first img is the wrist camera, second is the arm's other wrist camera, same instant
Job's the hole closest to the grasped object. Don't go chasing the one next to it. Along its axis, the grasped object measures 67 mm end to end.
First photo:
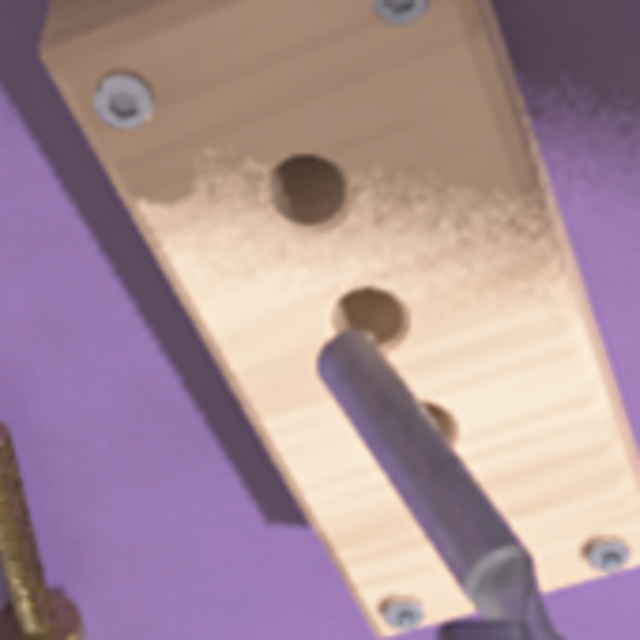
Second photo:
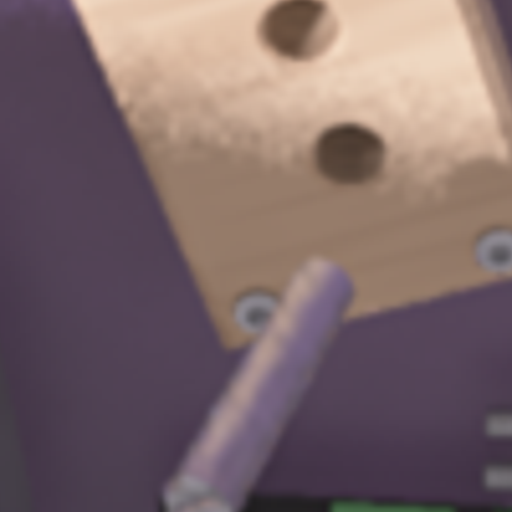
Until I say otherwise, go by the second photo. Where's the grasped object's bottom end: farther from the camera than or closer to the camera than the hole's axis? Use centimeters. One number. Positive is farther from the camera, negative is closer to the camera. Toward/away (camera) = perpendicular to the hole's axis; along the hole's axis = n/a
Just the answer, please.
-0.20
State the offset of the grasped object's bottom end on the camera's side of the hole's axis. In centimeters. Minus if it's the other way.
+0.20
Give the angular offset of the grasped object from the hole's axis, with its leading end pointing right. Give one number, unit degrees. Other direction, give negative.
+21
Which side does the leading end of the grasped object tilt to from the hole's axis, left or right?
right
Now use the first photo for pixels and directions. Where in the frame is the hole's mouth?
(307, 194)
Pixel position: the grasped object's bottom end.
(344, 355)
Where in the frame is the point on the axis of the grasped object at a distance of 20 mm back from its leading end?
(444, 498)
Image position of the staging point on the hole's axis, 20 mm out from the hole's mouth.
(308, 324)
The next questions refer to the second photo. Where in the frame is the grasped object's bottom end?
(326, 282)
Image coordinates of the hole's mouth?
(350, 158)
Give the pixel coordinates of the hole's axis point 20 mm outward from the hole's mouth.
(358, 284)
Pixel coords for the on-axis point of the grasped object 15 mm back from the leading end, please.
(265, 388)
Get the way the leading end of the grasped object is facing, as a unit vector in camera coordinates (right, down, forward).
[0.41, -0.42, 0.81]
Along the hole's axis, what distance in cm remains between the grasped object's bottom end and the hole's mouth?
2.20 cm
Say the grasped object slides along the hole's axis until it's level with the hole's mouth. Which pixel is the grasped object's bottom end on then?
(321, 142)
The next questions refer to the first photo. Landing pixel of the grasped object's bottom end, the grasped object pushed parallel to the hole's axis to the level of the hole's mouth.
(339, 210)
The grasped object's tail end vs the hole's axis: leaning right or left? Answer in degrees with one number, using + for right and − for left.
+21
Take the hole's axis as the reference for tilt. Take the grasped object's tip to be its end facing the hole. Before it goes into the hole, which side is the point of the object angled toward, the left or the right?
It's angled toward the left.
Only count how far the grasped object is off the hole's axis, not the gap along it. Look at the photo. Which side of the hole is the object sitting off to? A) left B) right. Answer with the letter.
B
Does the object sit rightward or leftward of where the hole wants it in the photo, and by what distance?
Rightward, 3.0 mm
